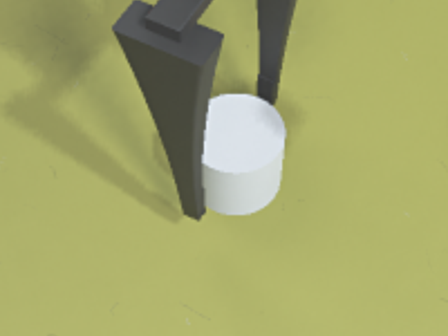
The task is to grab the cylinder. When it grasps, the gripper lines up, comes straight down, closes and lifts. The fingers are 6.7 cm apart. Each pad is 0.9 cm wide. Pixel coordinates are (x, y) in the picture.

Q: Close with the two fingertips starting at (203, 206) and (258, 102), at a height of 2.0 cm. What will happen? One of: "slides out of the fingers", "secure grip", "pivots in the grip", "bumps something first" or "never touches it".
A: secure grip
